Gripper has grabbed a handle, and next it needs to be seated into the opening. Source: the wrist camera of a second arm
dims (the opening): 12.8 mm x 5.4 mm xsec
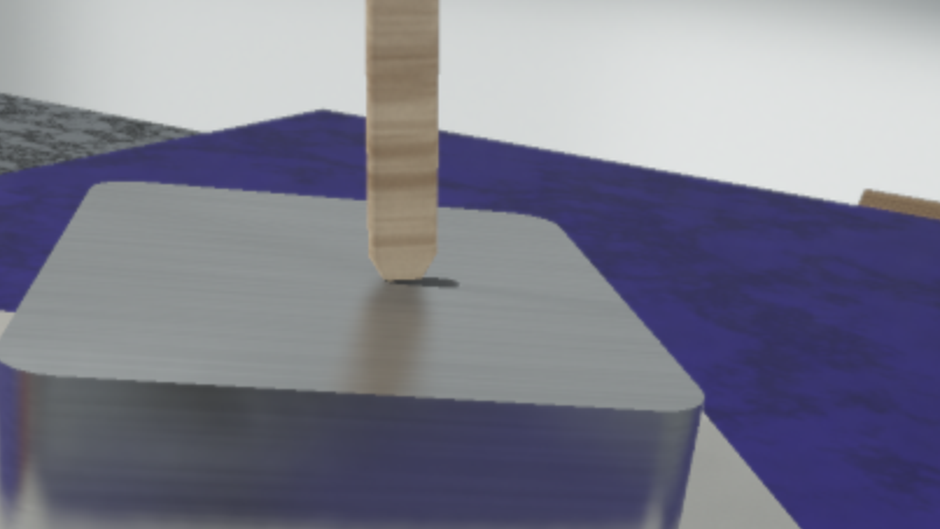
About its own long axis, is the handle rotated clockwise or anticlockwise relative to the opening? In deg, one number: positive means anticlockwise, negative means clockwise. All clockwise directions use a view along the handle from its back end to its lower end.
1.8

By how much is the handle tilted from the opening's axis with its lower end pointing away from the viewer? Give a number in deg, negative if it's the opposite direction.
9.7

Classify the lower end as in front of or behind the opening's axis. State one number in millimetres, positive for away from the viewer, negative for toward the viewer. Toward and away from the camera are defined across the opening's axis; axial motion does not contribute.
-1
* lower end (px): (402, 276)
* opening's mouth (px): (422, 281)
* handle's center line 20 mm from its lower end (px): (402, 158)
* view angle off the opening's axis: 74.1 degrees
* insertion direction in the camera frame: [-0.12, 0.94, 0.31]
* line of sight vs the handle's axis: 64.7 degrees

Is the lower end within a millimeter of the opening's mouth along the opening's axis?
yes
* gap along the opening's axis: 1 mm
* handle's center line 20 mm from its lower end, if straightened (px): (416, 153)
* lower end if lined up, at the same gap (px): (422, 277)
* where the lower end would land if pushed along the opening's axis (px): (402, 280)
